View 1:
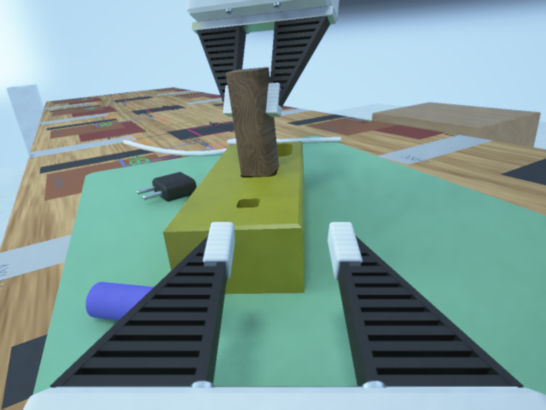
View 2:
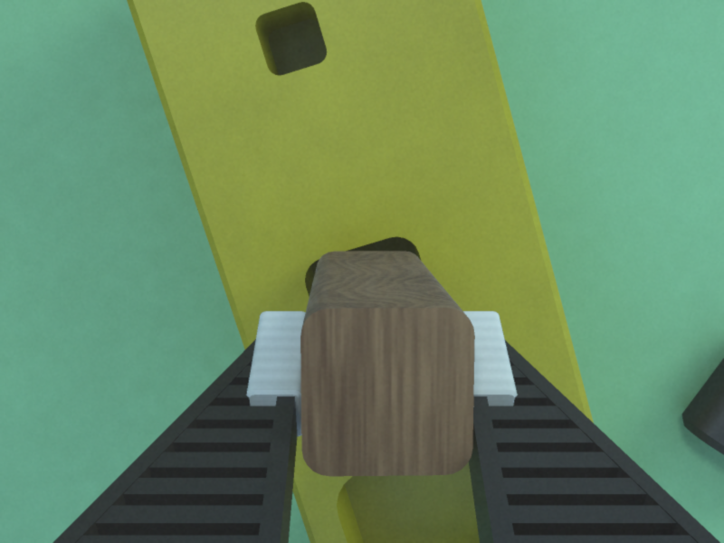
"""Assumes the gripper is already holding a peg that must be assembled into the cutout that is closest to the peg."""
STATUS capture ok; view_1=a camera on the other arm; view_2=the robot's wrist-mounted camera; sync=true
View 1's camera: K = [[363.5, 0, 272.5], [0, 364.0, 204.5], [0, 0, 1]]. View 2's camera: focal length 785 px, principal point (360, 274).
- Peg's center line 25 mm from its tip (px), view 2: (374, 326)
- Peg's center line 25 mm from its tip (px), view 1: (256, 136)
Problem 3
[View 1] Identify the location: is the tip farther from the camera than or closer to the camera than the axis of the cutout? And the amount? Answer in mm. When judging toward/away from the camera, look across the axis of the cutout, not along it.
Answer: 0.5 mm closer
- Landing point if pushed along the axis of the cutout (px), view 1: (260, 171)
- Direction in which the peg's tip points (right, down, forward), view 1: [0.11, 0.91, 0.41]
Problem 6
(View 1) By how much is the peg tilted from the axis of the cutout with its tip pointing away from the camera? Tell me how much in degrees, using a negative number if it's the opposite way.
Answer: 1
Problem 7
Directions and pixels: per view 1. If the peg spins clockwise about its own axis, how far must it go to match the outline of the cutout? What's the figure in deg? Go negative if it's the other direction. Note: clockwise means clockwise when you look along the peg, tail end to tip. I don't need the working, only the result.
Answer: -17
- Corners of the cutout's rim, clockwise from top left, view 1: (244, 166), (278, 165), (276, 176), (239, 178)
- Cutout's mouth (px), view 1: (259, 171)
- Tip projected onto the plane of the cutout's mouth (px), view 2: (369, 302)
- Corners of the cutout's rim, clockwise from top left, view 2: (298, 264), (412, 230), (445, 341), (333, 374)
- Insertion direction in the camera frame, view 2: [0.00, -0.17, 0.99]
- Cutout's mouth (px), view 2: (372, 303)
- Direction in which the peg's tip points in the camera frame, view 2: [-0.03, -0.14, 0.99]
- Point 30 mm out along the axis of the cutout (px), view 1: (256, 130)
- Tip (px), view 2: (369, 303)
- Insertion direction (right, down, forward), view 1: [0.07, 0.92, 0.39]
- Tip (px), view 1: (260, 170)
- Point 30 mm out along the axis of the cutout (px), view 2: (374, 336)
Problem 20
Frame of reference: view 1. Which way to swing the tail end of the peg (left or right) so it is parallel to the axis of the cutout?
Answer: Right
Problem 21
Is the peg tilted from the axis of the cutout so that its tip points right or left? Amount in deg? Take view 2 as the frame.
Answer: 1° left
